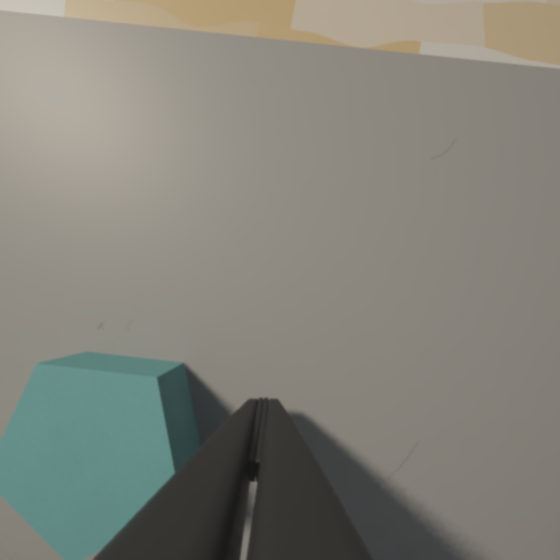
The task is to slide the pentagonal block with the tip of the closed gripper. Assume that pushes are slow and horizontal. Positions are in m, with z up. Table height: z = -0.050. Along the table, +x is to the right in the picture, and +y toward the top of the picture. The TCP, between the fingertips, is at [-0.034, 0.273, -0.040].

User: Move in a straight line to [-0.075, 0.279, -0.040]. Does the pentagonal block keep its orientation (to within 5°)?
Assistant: No

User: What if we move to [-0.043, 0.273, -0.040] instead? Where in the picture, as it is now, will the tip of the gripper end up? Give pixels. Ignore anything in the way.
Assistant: [234, 405]

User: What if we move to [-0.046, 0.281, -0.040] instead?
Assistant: [224, 377]
